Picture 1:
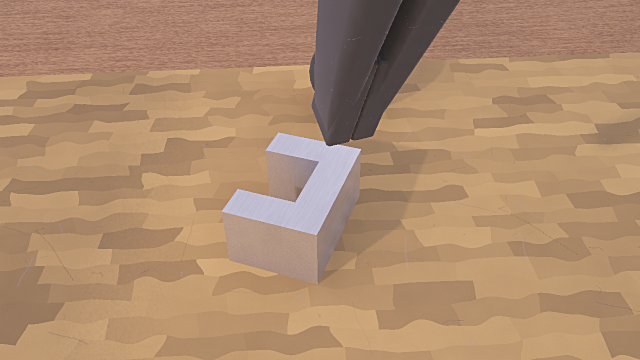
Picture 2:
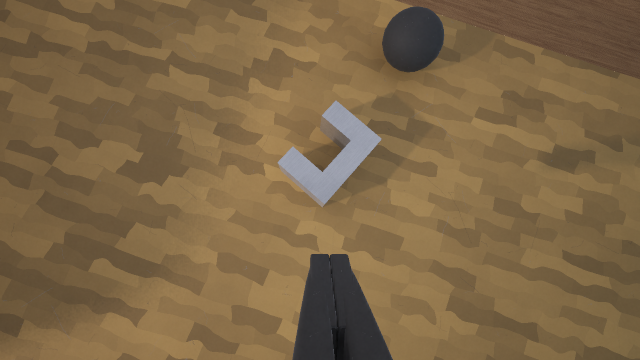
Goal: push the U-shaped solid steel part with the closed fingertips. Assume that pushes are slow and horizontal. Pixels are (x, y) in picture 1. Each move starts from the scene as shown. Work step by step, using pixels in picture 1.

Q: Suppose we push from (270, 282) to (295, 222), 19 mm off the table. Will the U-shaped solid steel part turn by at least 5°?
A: Center of mass: (303, 205)
The line of the push goes through the center of mass.
That leaves almost no lever to turn it.
Answer: No.

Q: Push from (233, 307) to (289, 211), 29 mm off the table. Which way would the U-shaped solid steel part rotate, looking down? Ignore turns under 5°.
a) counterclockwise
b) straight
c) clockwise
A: Center of mass: (303, 205)
The line of the push goes through the center of mass.
That leaves almost no lever to turn it.
Answer: b
